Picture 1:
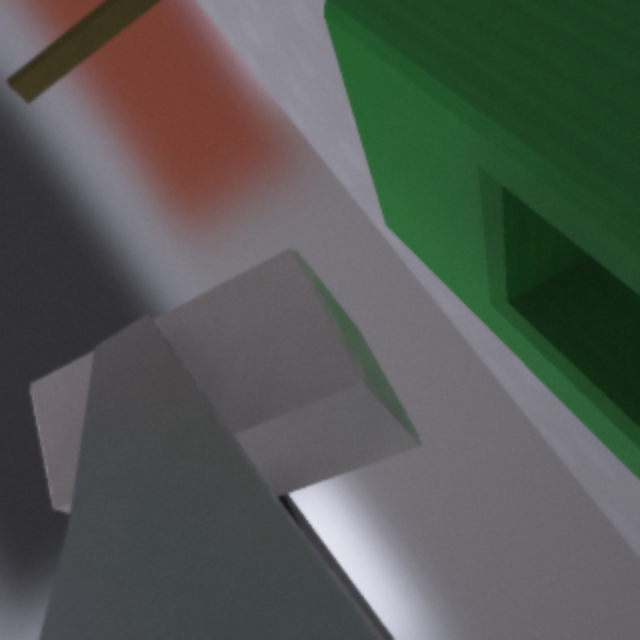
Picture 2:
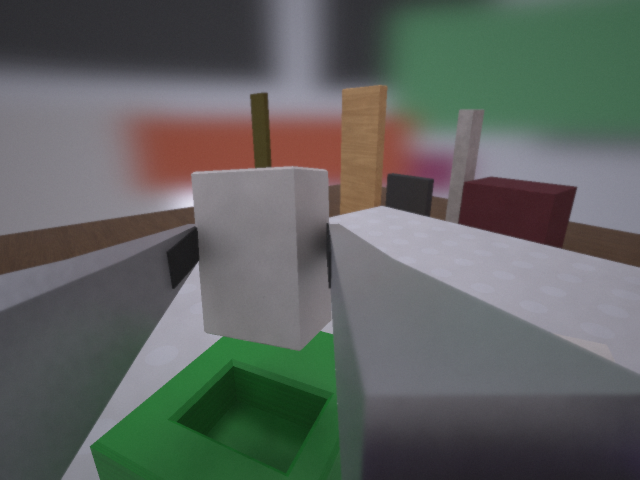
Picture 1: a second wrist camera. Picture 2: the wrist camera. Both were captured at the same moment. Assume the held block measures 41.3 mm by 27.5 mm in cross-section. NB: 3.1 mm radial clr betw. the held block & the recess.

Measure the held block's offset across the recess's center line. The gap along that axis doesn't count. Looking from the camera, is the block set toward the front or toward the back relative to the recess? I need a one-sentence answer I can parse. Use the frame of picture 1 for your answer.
It is set toward the back.
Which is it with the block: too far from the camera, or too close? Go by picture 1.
Too far from the camera, 4.0 mm.
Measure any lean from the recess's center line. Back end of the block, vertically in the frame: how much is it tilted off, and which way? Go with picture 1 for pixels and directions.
7°, up
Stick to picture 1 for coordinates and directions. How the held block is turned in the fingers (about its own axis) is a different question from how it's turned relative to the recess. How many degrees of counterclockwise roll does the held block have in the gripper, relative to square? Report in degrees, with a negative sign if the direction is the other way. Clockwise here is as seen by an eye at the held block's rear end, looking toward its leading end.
-24
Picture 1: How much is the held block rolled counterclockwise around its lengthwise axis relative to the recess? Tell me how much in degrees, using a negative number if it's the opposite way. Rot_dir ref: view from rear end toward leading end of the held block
1
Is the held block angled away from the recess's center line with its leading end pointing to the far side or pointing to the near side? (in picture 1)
Near side
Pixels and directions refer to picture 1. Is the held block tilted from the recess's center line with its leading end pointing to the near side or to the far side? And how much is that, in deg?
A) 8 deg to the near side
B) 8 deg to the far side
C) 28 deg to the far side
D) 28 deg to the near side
A
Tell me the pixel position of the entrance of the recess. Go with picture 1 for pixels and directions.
[571, 322]
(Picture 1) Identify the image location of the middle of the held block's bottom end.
[362, 349]
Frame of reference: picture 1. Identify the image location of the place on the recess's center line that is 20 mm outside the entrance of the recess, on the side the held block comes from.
[452, 385]
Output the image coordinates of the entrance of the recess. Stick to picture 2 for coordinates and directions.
[254, 406]
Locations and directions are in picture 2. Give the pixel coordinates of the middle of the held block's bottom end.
[269, 327]
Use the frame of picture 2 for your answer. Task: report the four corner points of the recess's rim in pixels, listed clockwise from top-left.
[175, 417], [232, 362], [327, 395], [285, 468]
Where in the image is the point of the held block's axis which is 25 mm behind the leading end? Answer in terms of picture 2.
[266, 265]
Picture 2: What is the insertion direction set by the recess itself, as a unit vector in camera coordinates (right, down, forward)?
[0.00, 0.94, 0.33]
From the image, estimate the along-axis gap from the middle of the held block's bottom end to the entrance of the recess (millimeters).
27.7 mm
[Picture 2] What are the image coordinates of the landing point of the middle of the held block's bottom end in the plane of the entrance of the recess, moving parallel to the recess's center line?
[273, 383]
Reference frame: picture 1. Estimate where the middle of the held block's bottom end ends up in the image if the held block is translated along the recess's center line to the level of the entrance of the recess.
[509, 266]
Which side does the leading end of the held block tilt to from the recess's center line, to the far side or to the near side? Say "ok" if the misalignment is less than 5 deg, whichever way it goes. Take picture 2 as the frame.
Near side
